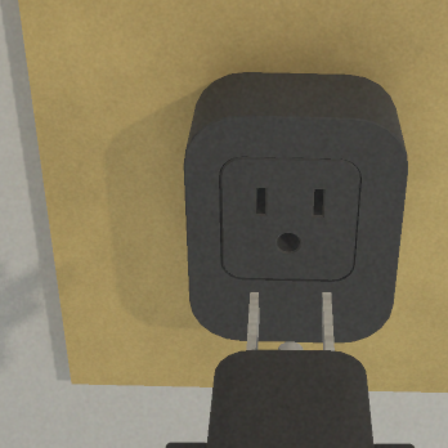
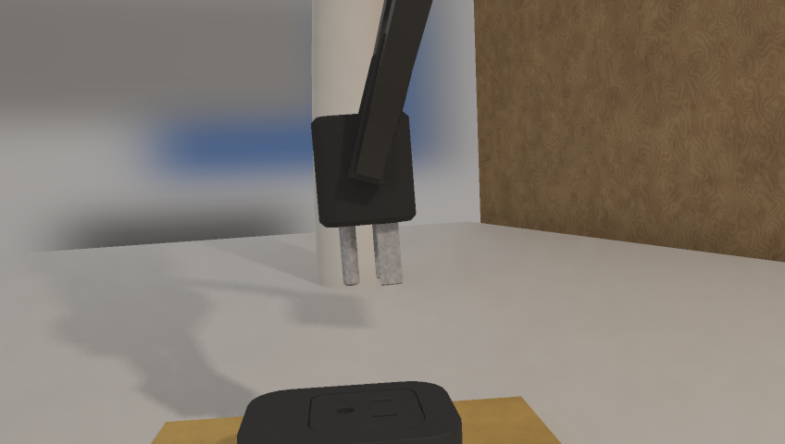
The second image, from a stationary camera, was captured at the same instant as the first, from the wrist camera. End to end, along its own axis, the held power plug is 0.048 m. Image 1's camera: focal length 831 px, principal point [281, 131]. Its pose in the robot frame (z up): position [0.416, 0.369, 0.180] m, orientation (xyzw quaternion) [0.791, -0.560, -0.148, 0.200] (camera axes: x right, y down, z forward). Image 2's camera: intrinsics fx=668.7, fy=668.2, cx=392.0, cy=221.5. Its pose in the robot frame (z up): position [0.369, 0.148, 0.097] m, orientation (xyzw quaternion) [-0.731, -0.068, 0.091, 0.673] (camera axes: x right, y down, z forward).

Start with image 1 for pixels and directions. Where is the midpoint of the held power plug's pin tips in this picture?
[290, 325]
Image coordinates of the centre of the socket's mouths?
[289, 221]
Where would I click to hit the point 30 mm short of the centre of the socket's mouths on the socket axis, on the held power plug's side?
[288, 312]
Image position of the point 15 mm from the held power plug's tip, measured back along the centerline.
[290, 390]
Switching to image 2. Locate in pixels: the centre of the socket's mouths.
[365, 408]
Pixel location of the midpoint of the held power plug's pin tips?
[371, 282]
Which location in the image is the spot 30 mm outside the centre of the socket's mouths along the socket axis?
[360, 308]
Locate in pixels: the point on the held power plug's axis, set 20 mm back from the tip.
[366, 214]
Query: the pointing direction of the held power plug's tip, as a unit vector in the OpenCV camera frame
[0.08, 0.99, 0.08]
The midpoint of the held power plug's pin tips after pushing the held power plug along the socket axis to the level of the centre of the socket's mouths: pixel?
[377, 407]
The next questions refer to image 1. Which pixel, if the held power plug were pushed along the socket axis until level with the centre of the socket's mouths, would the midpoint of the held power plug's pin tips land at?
[290, 208]
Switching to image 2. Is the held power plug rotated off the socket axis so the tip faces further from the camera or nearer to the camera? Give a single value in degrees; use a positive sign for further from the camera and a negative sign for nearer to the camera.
0
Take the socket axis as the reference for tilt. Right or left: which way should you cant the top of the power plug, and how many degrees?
Right, 2 degrees
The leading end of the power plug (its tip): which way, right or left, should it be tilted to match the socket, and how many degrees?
Left, 2°
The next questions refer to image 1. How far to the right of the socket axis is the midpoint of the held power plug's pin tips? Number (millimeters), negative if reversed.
0.4
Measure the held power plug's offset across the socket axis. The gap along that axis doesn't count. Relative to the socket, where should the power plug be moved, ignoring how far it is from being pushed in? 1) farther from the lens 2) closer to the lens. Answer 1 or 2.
1
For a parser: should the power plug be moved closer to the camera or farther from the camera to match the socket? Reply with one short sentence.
It should be moved farther from the camera.
